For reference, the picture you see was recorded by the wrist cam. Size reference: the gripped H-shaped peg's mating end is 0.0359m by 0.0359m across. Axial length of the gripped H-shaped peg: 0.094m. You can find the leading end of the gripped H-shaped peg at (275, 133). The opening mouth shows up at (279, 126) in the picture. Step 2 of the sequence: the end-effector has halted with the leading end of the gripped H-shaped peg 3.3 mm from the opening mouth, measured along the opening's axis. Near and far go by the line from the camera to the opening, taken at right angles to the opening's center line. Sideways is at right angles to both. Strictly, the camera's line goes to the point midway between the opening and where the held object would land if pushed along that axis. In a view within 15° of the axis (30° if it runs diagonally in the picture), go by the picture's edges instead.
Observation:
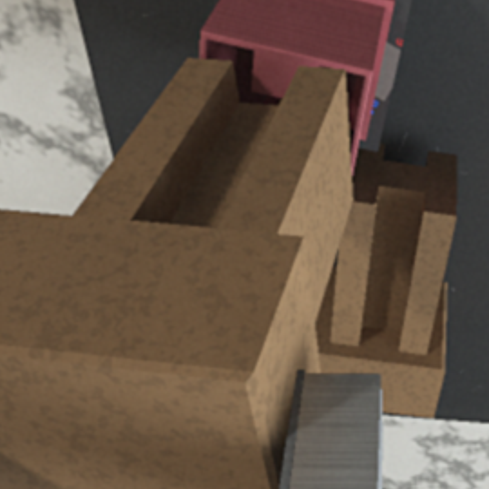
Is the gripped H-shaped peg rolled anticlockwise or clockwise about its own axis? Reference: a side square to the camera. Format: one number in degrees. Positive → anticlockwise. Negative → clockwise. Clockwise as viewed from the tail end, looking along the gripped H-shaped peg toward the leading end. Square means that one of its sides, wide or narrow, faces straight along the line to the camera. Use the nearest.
+28
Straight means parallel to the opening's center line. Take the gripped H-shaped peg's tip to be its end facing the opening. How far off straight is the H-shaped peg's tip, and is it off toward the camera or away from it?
3°, toward the camera
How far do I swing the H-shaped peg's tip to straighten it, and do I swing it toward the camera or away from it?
3°, away from the camera
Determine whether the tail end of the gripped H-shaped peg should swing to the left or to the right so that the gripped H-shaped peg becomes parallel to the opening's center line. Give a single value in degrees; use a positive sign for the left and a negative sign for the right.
-4
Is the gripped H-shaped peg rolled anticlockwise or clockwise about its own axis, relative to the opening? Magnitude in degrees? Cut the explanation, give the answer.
Anticlockwise, 12 degrees
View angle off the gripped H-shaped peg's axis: 36 degrees
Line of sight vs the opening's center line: 33 degrees
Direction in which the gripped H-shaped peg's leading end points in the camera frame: [0.13, -0.69, 0.71]
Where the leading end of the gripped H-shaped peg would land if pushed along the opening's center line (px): (277, 126)
